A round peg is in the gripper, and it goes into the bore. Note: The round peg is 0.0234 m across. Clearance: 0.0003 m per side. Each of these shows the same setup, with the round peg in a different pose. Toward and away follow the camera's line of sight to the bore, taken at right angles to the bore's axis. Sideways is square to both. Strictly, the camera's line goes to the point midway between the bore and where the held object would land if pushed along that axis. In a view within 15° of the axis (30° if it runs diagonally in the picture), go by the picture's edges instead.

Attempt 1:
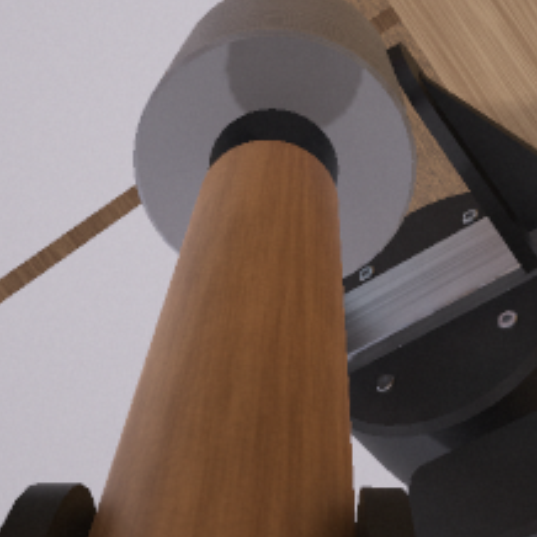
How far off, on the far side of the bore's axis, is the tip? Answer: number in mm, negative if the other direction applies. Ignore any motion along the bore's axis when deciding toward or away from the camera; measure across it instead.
0
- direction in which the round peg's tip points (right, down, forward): [-0.02, -0.38, 0.93]

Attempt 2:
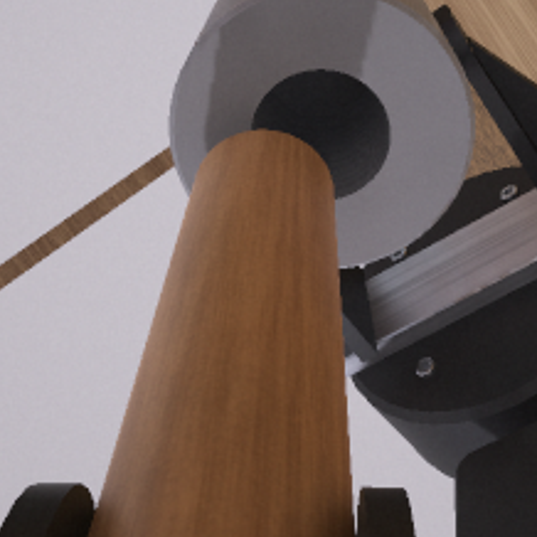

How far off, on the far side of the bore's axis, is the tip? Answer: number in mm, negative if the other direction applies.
9
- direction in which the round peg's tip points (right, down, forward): [-0.03, -0.40, 0.91]

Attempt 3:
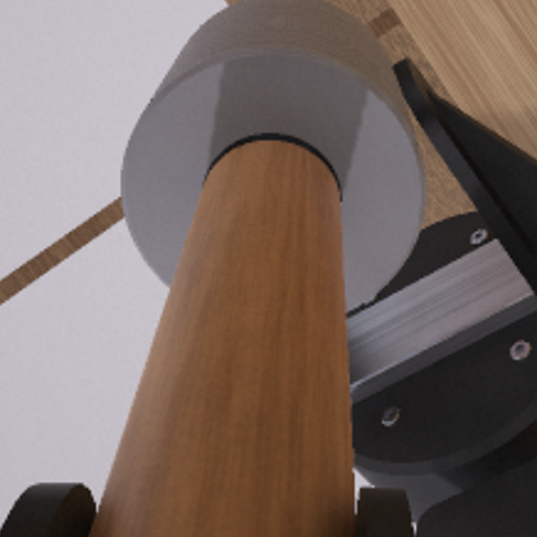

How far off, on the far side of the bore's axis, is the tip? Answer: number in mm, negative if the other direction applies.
0
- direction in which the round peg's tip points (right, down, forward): [-0.01, -0.38, 0.93]

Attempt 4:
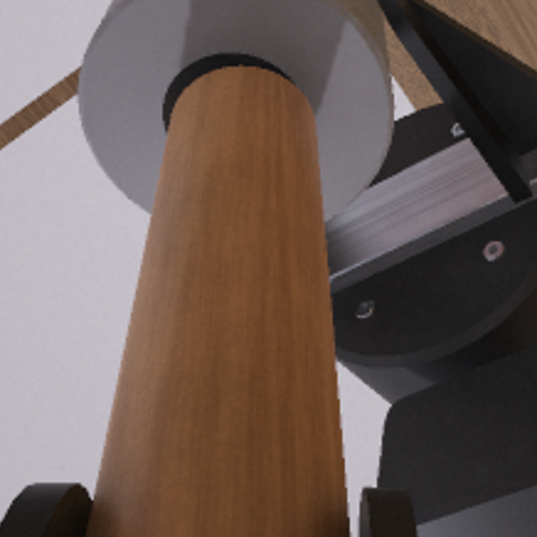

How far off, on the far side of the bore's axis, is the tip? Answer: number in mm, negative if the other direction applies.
-1
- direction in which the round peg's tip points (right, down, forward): [-0.06, -0.55, 0.84]

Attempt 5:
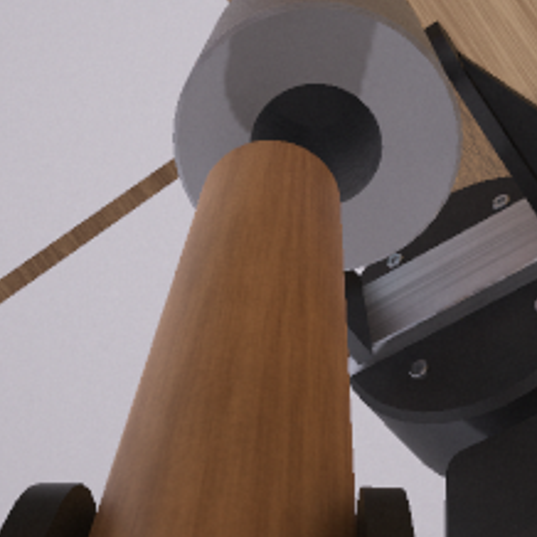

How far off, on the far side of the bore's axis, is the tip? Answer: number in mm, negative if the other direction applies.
6
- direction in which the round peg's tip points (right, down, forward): [-0.01, -0.38, 0.93]

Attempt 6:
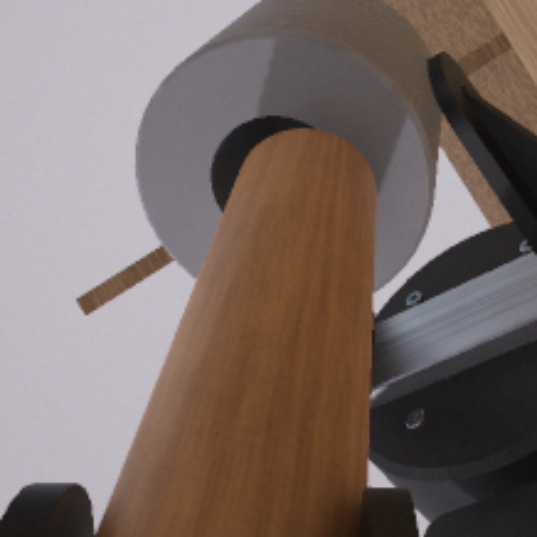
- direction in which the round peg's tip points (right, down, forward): [0.06, -0.41, 0.91]

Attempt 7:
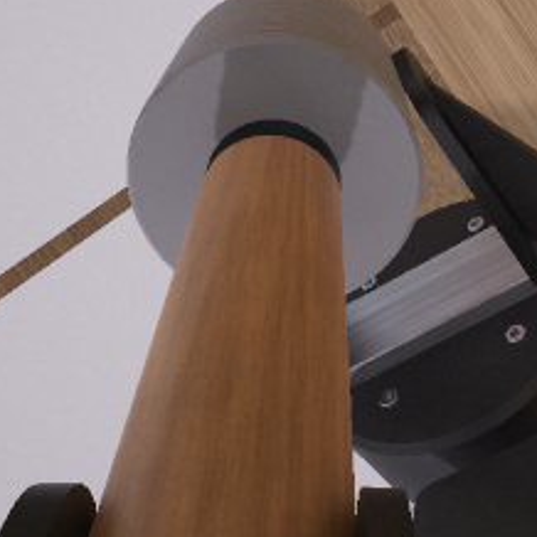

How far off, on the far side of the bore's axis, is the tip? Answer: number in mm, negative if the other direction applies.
0
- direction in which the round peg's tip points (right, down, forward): [-0.01, -0.39, 0.92]

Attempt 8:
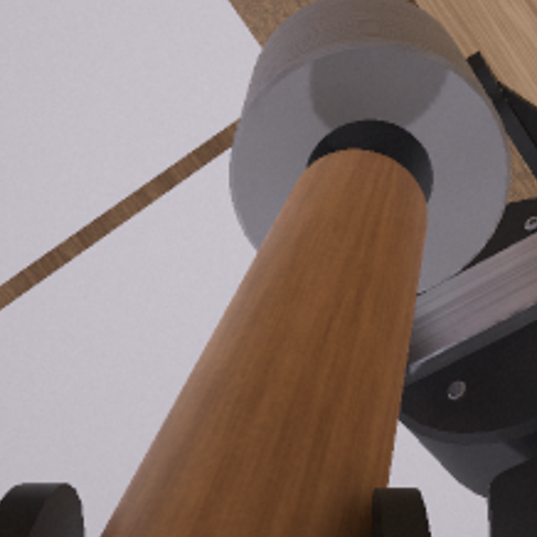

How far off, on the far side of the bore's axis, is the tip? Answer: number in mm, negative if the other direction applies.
-1
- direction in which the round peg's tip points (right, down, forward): [0.16, -0.36, 0.92]
